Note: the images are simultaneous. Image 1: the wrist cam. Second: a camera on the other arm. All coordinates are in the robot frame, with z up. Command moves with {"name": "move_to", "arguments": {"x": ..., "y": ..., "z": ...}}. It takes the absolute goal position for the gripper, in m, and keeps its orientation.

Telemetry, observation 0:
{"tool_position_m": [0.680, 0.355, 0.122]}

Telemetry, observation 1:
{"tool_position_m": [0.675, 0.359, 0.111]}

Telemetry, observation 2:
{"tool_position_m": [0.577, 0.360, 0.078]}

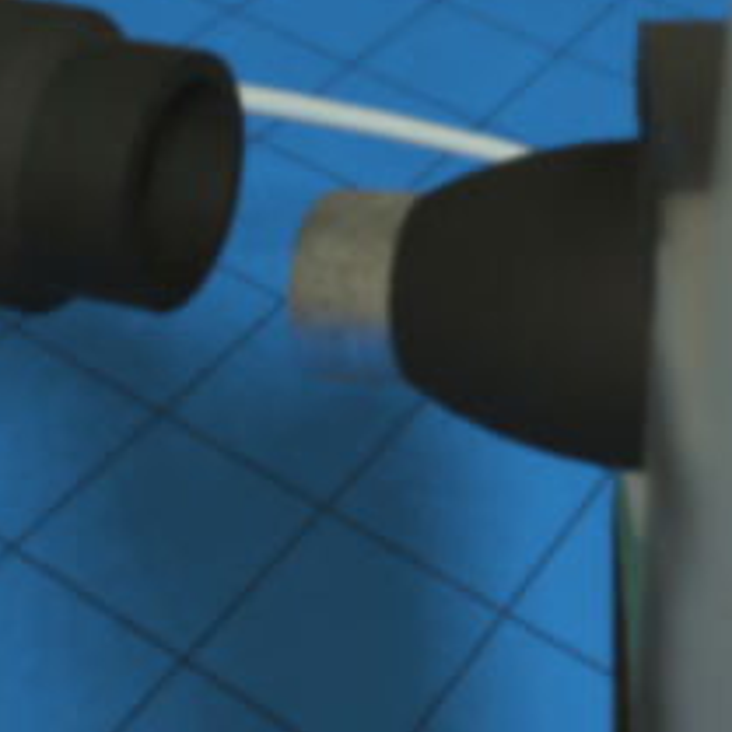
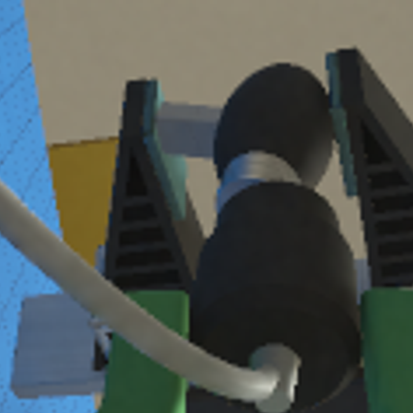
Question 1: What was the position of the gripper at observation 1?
[0.675, 0.359, 0.111]
